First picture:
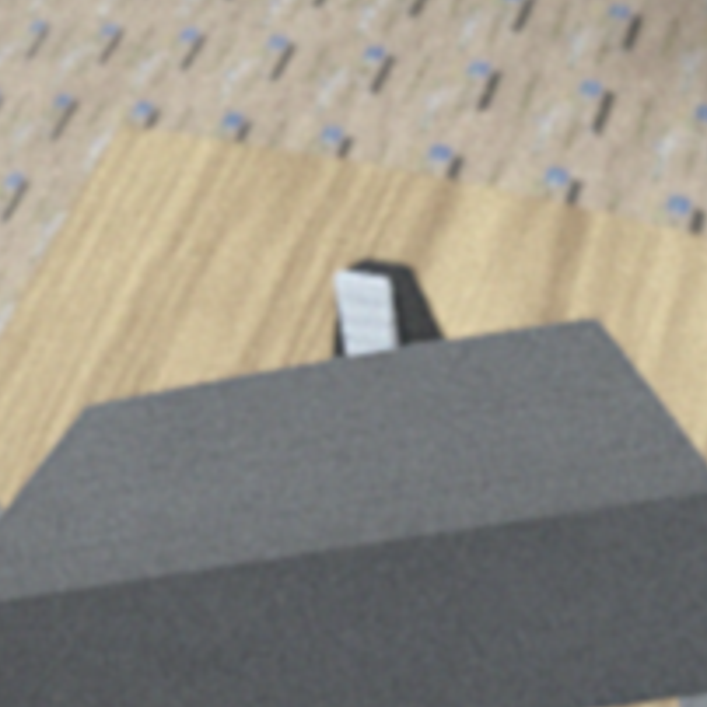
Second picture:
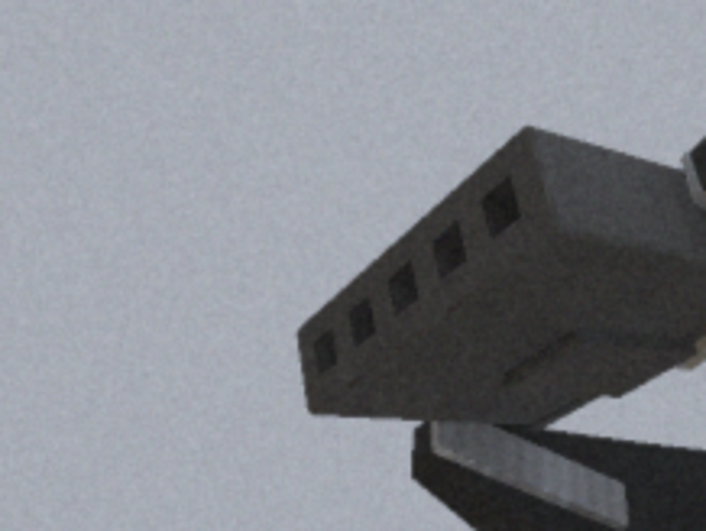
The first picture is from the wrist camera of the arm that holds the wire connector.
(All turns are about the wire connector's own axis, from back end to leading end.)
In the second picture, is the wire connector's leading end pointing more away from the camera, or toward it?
Toward
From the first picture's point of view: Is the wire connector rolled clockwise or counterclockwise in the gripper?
Counterclockwise
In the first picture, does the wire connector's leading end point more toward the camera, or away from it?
Away
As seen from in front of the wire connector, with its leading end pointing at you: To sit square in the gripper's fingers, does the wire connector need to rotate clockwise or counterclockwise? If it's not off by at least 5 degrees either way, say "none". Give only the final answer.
Counterclockwise
